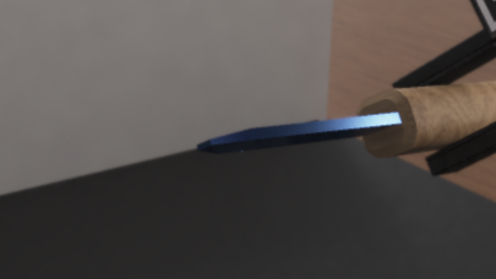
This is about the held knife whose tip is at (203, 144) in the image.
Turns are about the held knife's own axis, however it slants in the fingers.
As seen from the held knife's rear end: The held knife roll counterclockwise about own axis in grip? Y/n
yes
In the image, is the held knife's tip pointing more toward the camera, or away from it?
toward
